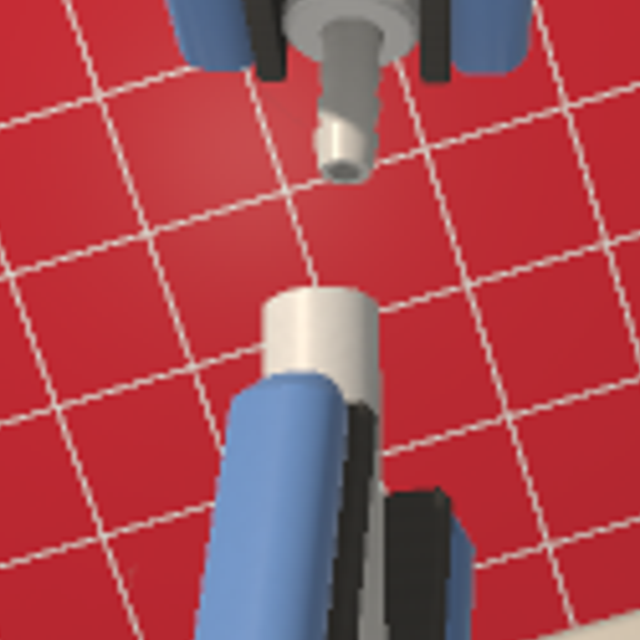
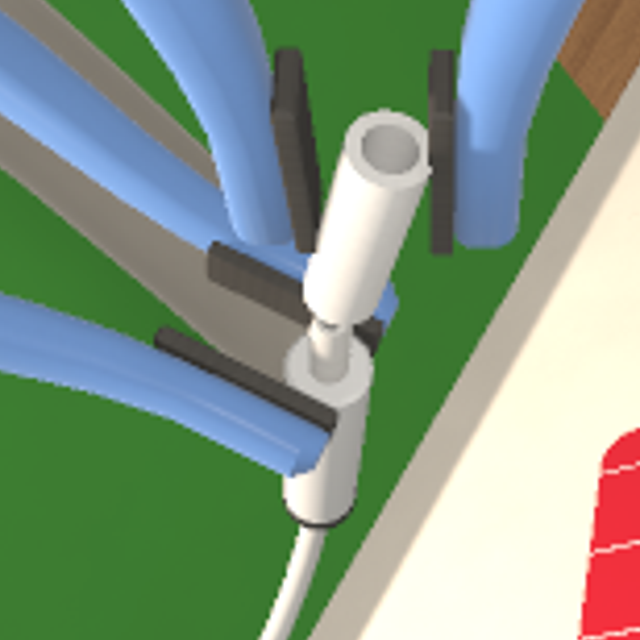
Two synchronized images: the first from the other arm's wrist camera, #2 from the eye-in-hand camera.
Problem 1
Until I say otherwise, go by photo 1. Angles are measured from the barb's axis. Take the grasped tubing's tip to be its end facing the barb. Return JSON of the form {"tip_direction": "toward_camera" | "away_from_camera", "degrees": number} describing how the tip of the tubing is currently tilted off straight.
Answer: {"tip_direction": "toward_camera", "degrees": 6}

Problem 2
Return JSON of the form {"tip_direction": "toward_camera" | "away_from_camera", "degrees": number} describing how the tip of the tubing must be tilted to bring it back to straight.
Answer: {"tip_direction": "away_from_camera", "degrees": 6}

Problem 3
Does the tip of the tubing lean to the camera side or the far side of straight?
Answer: It leans to the camera side, by 6°.

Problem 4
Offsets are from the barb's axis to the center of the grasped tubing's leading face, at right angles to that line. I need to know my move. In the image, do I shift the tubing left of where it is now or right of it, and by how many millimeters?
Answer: Right of it, 1.1 mm

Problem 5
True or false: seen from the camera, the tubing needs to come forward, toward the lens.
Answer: True

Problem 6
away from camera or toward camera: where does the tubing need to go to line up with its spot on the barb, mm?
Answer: toward camera, 1.4 mm
